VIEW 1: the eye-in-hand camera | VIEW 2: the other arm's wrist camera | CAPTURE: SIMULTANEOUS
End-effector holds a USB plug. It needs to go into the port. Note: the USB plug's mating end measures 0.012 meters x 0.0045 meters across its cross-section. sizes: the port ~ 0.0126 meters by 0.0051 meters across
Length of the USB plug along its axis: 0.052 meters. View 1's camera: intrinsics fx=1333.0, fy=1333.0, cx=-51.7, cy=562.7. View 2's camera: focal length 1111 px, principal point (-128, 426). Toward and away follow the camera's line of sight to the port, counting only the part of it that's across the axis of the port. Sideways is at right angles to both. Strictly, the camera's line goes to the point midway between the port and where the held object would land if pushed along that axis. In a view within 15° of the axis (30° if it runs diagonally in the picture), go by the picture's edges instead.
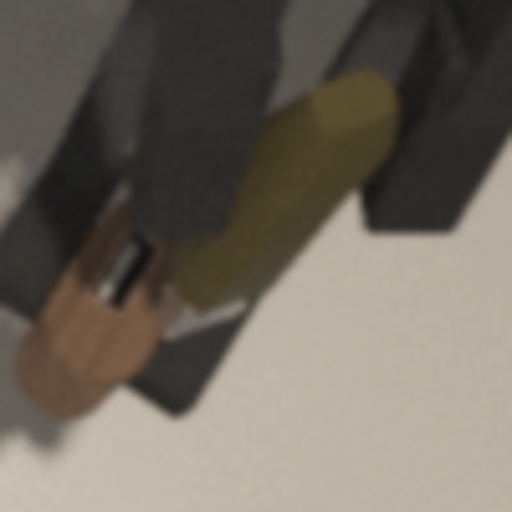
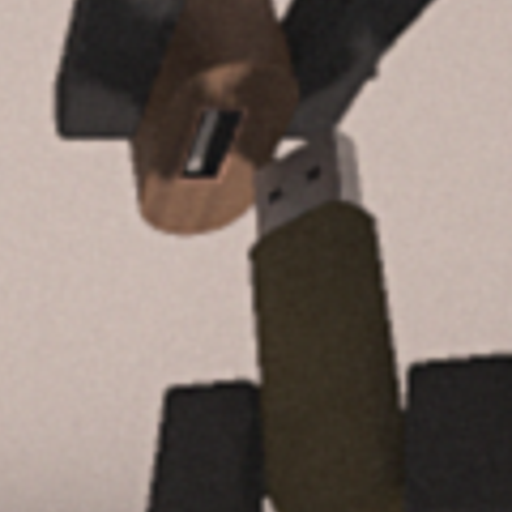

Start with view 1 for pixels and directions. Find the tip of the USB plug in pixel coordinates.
(196, 312)
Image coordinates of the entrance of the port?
(126, 270)
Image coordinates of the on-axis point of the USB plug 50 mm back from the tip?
(344, 112)
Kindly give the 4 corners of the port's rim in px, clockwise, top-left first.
(131, 228), (161, 248), (120, 314), (90, 293)
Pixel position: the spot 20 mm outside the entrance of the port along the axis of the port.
(182, 199)
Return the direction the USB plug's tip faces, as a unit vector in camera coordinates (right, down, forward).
[-0.13, 0.23, 0.96]
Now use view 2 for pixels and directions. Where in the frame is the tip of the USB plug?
(301, 156)
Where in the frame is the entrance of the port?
(210, 146)
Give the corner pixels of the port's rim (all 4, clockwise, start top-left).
(203, 109), (245, 109), (217, 181), (178, 181)
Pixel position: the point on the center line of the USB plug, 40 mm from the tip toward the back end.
(333, 442)
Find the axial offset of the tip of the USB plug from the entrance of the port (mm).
1.4 mm
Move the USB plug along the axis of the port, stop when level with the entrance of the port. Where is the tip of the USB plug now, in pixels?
(299, 148)
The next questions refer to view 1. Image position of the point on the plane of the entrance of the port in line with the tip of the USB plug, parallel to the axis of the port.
(192, 316)
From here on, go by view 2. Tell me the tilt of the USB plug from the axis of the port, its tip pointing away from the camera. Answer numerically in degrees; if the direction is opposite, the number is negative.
-1
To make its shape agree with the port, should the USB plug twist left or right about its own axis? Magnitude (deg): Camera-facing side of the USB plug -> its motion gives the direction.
Left, 35°
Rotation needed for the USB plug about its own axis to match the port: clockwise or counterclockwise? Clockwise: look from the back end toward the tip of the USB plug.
Counterclockwise
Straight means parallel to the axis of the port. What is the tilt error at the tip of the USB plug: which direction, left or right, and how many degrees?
Right, 6°
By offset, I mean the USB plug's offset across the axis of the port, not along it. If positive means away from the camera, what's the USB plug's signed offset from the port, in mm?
+5.0 mm
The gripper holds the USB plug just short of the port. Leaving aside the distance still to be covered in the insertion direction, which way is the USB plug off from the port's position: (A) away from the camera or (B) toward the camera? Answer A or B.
A
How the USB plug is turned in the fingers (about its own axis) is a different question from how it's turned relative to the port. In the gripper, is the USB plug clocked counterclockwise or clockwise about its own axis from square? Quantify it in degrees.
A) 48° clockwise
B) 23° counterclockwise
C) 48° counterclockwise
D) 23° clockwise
B
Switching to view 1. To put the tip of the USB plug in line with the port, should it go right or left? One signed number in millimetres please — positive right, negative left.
-11.2
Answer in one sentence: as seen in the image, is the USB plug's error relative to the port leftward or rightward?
Its error is rightward.
